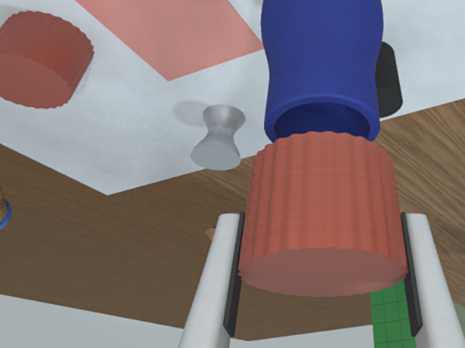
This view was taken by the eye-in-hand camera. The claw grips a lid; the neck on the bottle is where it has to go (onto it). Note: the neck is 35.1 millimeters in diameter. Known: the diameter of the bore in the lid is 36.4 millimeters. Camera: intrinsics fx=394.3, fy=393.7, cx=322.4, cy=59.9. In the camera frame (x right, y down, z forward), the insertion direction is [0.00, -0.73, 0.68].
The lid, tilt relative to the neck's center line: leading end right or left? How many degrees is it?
0°
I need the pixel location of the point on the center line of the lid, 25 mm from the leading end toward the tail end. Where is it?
[322, 264]
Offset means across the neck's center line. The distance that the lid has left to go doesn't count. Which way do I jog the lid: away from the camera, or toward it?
toward
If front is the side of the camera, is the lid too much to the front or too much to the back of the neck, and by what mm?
Too much to the back, 3 mm.
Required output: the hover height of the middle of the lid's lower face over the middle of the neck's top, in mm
11 mm
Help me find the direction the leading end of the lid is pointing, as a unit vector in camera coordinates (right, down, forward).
[0.00, -0.73, 0.69]
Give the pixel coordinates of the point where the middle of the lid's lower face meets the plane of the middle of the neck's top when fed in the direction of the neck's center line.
[322, 136]
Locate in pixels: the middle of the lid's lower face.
[322, 170]
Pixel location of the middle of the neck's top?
[322, 131]
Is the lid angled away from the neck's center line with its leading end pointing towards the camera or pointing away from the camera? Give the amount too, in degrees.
0°
